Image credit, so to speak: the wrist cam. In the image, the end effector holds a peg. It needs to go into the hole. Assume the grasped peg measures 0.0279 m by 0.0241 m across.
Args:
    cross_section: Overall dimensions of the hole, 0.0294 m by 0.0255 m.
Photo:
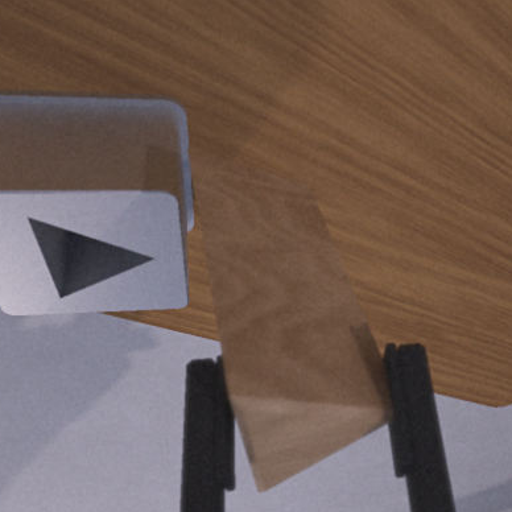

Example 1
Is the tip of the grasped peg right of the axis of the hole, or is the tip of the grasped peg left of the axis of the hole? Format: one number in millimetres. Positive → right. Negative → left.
33.8
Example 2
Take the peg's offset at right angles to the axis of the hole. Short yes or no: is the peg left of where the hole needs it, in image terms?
No
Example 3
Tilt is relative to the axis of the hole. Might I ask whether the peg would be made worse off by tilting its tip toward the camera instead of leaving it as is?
No
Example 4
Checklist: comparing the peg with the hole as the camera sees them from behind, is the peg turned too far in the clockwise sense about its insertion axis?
No
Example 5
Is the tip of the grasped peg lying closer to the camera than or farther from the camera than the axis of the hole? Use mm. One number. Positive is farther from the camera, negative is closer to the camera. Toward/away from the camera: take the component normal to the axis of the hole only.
-26.0
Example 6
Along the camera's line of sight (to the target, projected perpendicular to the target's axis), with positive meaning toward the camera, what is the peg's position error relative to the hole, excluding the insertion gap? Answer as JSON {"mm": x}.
{"mm": 26.0}
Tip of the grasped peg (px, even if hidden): [237, 195]
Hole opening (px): [83, 260]
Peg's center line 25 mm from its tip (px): [256, 269]
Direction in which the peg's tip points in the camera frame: [-0.24, -0.71, 0.66]
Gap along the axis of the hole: 1.5 mm
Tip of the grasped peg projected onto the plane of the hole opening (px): [236, 190]
